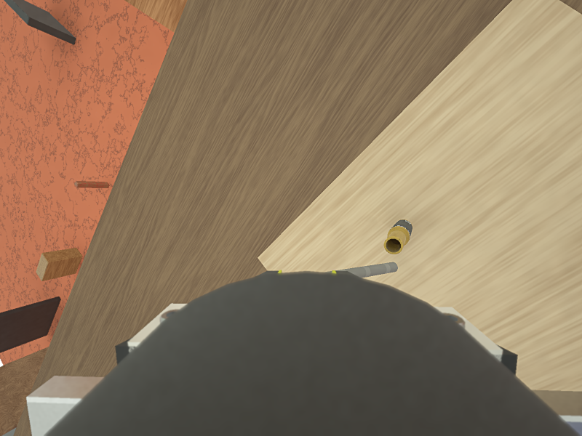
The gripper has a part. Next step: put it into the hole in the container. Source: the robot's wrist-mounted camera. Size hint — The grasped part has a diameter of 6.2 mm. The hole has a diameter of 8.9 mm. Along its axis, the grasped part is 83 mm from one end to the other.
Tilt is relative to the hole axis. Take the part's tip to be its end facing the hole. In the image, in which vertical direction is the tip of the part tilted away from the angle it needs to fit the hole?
Down
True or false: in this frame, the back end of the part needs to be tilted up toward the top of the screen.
False
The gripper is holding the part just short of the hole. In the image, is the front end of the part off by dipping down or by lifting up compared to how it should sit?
down
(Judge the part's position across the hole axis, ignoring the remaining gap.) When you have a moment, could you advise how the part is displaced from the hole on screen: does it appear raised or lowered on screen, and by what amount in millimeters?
Lowered, 13 mm
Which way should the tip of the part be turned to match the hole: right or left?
Left
